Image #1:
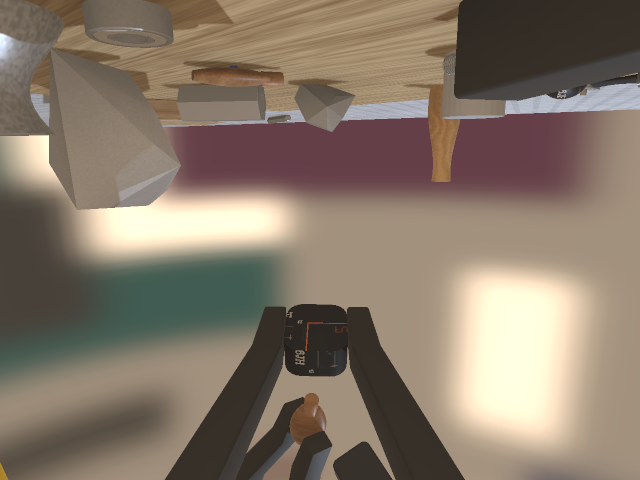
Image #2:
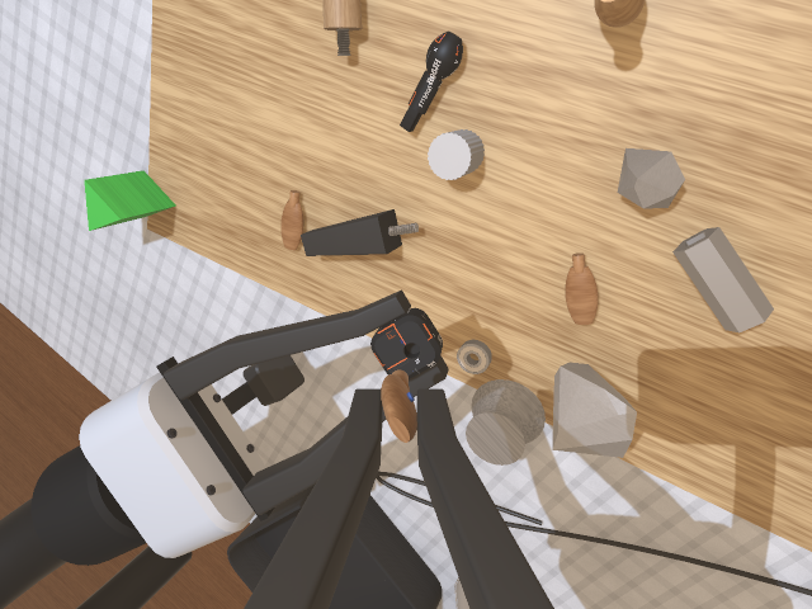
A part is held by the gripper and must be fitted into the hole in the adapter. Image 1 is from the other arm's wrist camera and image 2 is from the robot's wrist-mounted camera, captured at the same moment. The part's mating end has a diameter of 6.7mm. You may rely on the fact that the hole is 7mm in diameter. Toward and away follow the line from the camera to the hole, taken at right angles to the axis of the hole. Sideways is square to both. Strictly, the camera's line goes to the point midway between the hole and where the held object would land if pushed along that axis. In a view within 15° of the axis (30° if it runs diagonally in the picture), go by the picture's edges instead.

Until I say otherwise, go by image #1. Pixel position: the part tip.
(311, 399)
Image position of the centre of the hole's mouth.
(312, 350)
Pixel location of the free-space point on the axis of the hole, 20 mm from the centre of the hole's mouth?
(312, 381)
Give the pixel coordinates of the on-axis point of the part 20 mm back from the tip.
(308, 421)
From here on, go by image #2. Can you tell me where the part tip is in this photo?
(399, 378)
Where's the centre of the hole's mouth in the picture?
(411, 351)
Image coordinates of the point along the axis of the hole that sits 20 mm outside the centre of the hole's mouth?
(405, 366)
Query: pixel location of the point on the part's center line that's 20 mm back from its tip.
(399, 400)
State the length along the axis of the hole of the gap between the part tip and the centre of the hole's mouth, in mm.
30.4
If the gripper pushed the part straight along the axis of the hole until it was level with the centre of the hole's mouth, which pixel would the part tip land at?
(409, 353)
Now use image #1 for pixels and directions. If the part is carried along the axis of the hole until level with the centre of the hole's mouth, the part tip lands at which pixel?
(311, 352)
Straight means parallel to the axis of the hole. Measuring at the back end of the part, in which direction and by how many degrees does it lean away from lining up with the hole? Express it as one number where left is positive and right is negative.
+5°
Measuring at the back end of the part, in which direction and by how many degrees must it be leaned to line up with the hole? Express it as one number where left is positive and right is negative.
-5°
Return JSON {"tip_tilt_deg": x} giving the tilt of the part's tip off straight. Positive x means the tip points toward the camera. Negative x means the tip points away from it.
{"tip_tilt_deg": 7}
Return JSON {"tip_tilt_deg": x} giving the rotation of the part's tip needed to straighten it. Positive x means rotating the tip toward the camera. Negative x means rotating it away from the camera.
{"tip_tilt_deg": -7}
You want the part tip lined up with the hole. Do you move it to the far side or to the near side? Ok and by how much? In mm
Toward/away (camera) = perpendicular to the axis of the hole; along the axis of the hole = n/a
1.1 mm to the far side
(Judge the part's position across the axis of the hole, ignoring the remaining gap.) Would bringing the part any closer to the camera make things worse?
Yes
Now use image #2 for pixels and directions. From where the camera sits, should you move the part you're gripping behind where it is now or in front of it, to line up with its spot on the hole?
In front
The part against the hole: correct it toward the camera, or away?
toward the camera
